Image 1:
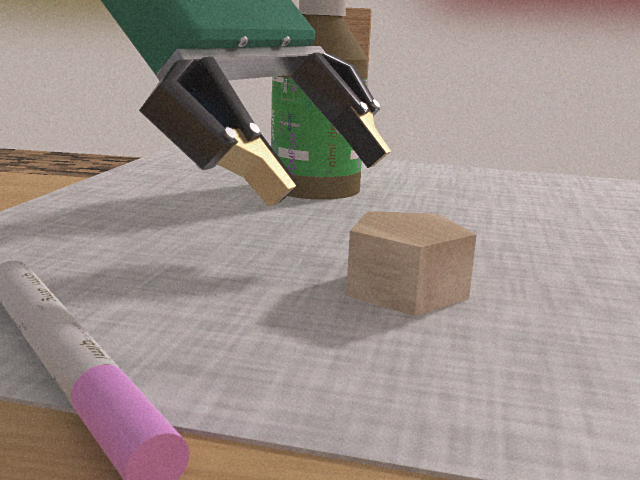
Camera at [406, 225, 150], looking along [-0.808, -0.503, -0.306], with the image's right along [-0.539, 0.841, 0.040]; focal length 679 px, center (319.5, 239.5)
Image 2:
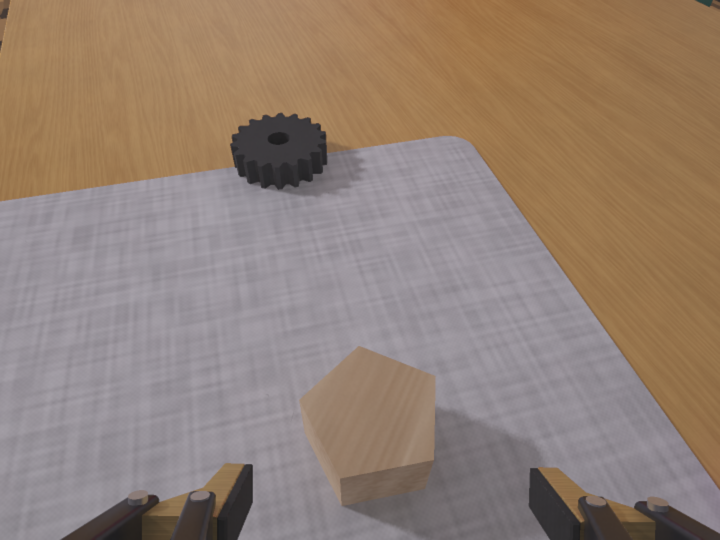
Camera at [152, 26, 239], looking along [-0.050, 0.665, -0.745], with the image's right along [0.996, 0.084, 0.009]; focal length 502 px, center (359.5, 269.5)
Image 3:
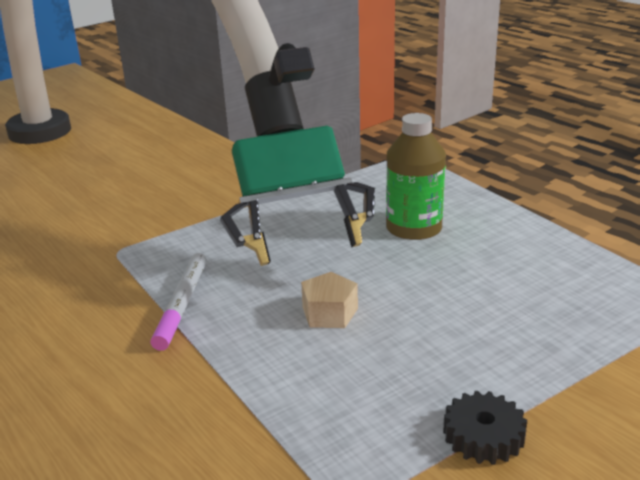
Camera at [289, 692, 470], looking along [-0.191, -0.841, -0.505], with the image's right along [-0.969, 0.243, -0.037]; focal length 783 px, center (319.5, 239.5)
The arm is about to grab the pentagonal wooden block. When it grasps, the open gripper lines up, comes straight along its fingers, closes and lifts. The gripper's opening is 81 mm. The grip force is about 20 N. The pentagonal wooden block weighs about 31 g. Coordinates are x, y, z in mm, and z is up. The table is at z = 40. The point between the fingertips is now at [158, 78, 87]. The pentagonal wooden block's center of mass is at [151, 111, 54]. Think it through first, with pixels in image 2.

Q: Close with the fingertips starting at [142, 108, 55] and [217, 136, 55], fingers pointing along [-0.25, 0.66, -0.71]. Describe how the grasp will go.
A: Open fingertips: [346, 431] and [536, 380]
Their height above the table: 15 mm
Way in: a finger hits the pentagonal wooden block at [362, 474].
Answer: A finger hits the pentagonal wooden block on the way in.
